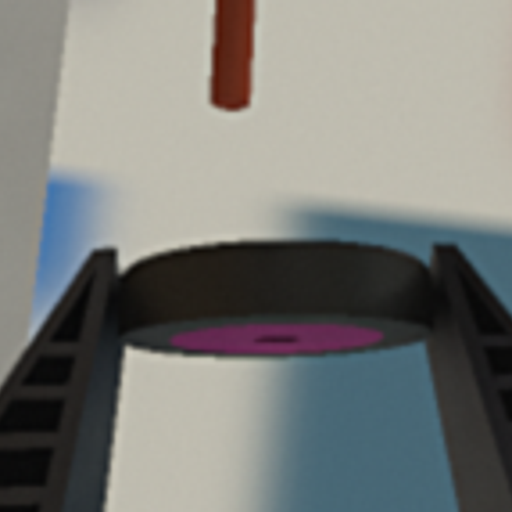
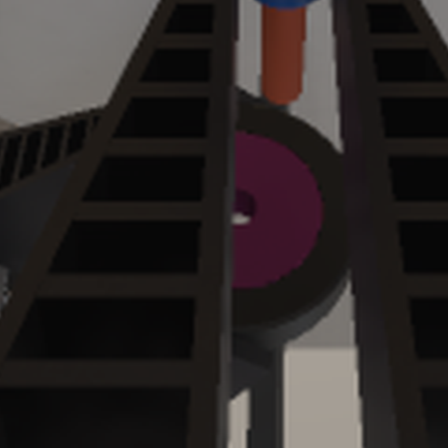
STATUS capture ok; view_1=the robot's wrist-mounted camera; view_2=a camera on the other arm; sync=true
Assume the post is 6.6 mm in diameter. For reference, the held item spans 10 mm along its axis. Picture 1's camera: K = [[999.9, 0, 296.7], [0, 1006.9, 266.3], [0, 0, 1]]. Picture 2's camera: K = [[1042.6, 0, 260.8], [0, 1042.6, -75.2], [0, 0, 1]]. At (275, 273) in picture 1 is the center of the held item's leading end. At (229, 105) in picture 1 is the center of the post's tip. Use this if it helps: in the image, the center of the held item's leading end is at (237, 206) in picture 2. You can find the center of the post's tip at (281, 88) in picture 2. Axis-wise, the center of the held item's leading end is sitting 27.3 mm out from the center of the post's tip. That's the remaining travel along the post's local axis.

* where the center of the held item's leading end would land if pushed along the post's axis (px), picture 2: (234, 131)
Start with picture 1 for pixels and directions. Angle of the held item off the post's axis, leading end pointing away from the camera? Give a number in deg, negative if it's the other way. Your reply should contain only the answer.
1
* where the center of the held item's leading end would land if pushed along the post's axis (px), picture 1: (283, 91)
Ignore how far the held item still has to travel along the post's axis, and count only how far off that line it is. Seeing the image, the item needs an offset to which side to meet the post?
The left
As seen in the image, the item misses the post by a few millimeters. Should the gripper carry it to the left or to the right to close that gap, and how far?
To the left, 8 mm
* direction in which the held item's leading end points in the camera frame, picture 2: [0.02, -0.68, -0.73]
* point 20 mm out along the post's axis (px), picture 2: (280, 146)
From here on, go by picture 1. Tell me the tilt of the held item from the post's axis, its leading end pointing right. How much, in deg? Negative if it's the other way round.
-4
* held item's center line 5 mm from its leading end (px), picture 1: (276, 308)
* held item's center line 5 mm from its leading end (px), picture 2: (237, 219)
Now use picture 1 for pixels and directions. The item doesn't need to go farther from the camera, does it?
Yes, it does.
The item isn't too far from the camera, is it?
No, it isn't.
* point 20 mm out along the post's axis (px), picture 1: (223, 231)
